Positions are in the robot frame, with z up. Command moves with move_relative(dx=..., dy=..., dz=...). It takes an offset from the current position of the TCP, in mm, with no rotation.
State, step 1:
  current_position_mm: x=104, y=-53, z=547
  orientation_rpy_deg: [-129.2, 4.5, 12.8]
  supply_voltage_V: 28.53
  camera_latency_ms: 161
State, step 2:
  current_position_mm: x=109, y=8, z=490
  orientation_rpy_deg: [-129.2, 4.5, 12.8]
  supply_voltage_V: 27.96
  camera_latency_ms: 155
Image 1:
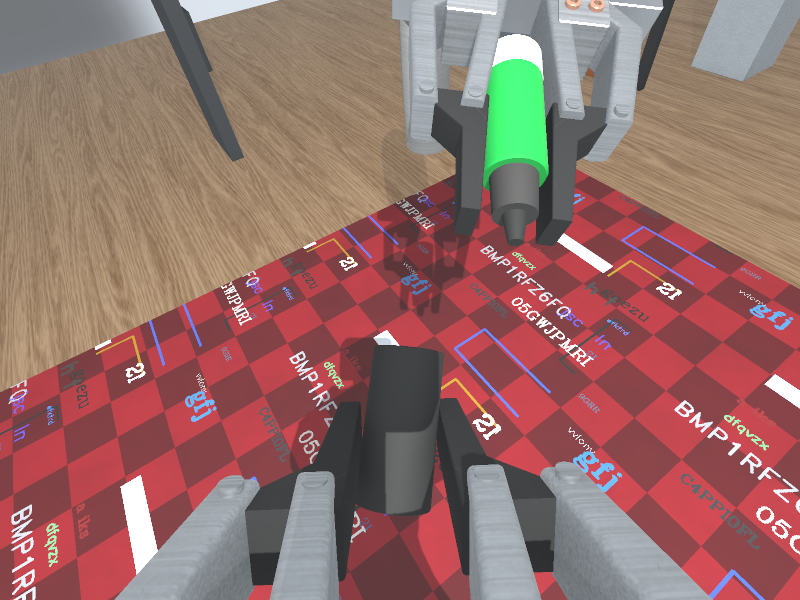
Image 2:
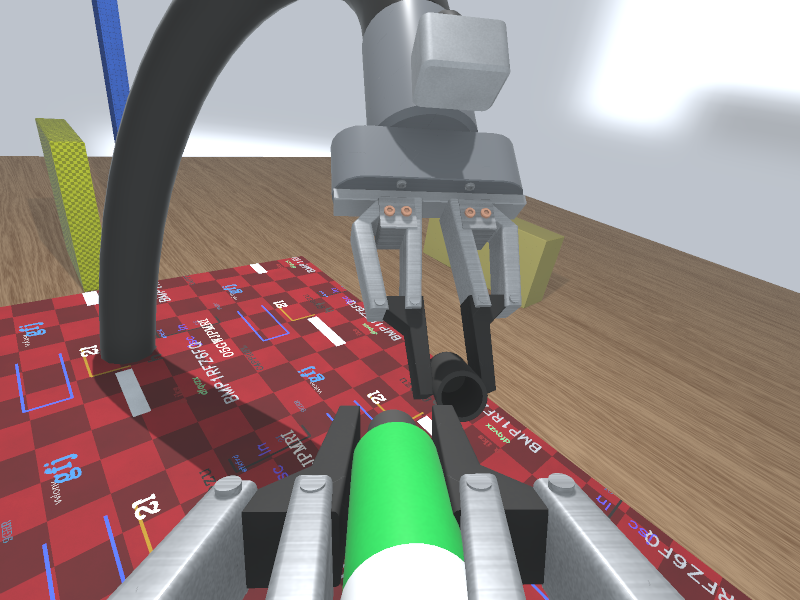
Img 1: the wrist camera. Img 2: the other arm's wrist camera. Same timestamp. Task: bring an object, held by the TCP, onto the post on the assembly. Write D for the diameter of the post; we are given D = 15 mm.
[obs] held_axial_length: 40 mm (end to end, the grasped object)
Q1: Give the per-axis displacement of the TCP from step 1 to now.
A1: x=5, y=61, z=-57
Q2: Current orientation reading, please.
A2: [-129.2, 4.5, 12.8]
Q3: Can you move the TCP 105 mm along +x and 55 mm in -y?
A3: move_relative(dx=105, dy=-55, dz=0)
